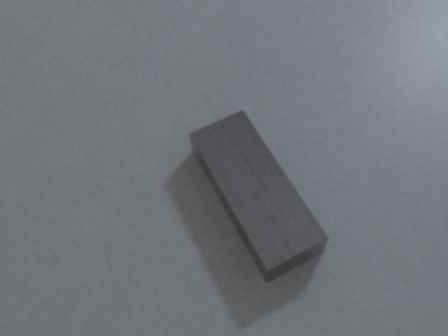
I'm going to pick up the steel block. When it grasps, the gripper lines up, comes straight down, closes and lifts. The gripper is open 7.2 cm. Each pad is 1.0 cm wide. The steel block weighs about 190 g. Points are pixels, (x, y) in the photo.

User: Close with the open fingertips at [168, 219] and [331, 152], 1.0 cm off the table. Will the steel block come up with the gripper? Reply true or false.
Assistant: true
